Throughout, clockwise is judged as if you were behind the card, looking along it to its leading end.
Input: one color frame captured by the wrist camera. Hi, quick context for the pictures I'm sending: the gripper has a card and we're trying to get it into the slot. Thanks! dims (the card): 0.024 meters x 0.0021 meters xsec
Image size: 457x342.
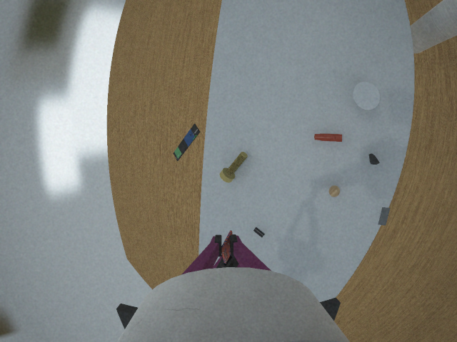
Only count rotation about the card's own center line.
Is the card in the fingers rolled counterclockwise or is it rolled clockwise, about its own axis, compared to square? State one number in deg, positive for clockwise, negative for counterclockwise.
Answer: +25

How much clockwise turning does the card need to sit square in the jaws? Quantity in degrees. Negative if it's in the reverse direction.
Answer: -25
